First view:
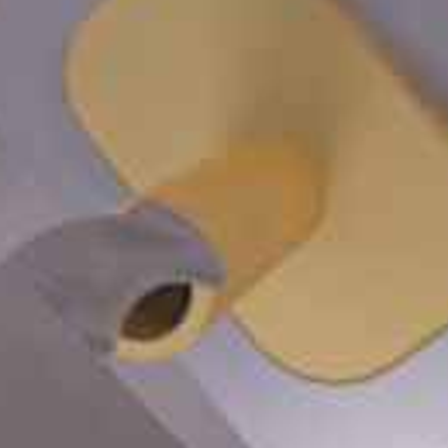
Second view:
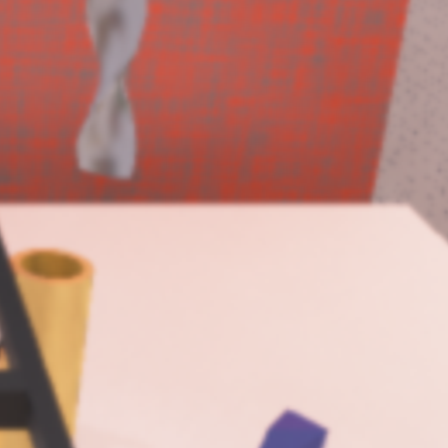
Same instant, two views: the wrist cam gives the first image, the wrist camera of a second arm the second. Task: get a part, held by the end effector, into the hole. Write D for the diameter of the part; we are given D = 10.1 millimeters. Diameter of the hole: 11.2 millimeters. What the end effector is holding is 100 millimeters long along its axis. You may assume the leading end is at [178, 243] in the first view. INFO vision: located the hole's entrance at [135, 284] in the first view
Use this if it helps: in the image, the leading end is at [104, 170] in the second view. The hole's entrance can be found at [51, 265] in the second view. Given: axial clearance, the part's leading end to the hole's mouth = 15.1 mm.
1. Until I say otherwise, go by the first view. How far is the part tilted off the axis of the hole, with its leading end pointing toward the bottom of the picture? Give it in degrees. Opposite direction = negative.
1
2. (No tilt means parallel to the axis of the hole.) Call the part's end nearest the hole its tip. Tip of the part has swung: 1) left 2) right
2
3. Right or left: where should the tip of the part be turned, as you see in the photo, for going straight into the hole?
left
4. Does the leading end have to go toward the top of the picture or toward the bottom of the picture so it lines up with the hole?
Down
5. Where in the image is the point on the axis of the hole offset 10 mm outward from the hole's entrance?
[101, 307]
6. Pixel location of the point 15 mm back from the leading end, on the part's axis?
[113, 274]
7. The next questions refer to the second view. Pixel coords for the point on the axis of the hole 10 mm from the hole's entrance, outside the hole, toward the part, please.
[57, 212]
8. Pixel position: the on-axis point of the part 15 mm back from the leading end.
[110, 88]
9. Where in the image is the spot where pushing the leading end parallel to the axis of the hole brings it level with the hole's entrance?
[95, 249]
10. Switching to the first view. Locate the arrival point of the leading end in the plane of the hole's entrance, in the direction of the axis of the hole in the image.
[224, 213]
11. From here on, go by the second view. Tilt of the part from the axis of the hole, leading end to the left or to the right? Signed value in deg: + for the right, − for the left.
3
